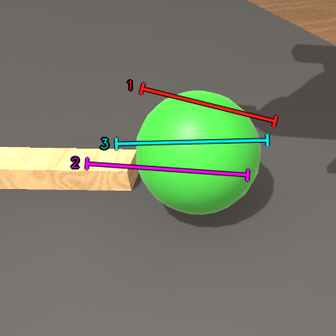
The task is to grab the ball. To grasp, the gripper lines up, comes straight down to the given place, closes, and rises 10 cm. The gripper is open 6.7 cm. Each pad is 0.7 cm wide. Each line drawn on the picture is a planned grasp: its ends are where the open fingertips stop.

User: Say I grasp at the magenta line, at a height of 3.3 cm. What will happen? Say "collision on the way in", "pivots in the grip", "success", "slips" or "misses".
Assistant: slips
